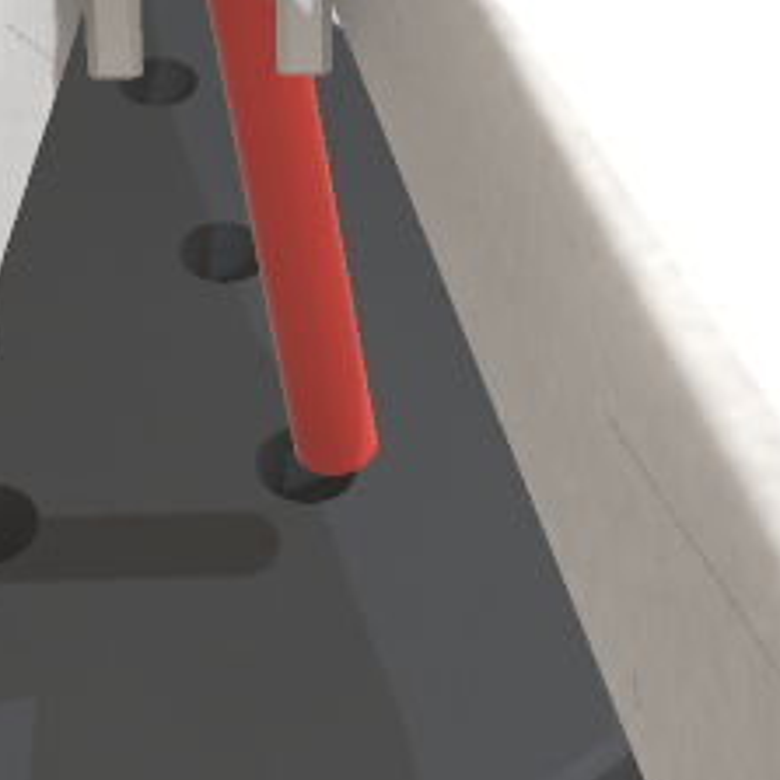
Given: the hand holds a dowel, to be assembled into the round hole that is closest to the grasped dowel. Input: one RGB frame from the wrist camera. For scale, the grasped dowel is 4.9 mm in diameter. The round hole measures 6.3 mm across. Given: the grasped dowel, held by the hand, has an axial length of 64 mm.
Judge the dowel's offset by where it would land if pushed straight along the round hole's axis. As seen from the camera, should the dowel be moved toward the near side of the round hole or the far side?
far

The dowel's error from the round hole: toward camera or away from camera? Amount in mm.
Toward camera, 6 mm.

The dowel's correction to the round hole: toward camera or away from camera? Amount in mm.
Away from camera, 6 mm.

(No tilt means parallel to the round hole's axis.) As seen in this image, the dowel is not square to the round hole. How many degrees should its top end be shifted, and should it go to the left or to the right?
8 degrees, to the right

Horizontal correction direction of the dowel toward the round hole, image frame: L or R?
L

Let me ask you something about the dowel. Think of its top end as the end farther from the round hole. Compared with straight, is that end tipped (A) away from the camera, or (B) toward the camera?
A

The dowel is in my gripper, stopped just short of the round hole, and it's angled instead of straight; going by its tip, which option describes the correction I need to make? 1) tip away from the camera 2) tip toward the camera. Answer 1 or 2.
1
